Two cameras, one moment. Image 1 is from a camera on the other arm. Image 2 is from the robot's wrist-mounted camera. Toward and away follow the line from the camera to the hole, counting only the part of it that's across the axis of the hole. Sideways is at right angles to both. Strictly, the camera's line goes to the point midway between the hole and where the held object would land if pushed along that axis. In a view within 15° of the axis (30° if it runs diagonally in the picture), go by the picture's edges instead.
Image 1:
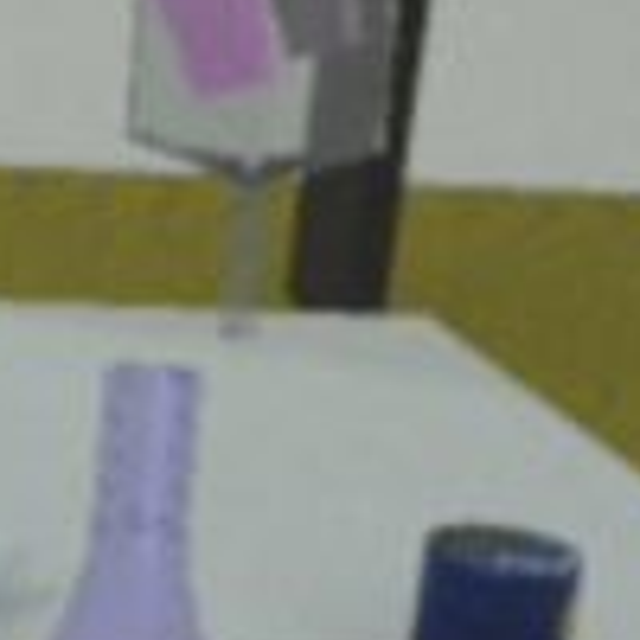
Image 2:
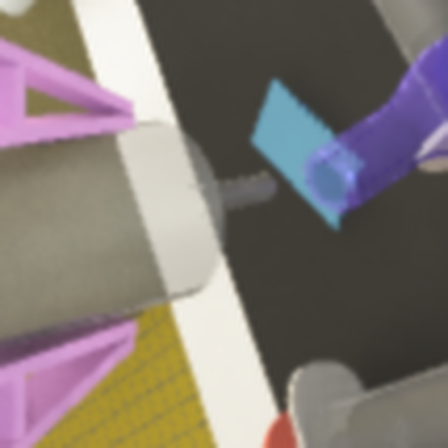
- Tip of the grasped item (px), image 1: (236, 334)
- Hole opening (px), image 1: (154, 368)
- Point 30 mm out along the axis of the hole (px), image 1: (187, 16)
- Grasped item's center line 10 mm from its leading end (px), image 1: (246, 213)
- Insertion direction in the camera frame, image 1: [-0.09, 1.00, 0.01]
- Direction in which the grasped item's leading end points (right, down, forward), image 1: [-0.03, 0.96, 0.27]
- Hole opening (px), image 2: (328, 183)
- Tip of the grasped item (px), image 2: (268, 186)
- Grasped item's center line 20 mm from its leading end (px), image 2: (137, 214)
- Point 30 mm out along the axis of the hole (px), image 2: (148, 300)
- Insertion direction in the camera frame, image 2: [0.75, -0.33, 0.57]
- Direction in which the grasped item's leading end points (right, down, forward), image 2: [0.83, -0.08, 0.55]
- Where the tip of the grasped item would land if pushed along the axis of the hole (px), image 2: (285, 175)
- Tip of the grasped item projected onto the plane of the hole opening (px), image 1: (233, 371)
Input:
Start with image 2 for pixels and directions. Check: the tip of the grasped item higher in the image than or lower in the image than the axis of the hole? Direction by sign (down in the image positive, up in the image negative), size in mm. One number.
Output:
-4
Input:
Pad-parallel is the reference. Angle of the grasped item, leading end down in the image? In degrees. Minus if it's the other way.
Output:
-5
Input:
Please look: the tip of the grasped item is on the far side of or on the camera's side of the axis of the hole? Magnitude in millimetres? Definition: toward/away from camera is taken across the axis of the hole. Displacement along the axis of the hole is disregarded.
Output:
6 mm to the far side
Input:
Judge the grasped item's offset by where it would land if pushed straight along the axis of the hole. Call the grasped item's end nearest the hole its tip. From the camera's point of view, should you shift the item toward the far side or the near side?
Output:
The near side
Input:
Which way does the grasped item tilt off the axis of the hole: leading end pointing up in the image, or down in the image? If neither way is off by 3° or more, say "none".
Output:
Down
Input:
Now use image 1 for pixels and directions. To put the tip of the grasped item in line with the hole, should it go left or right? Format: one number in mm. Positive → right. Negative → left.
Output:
-7
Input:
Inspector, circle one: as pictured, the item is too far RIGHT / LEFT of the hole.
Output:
Right
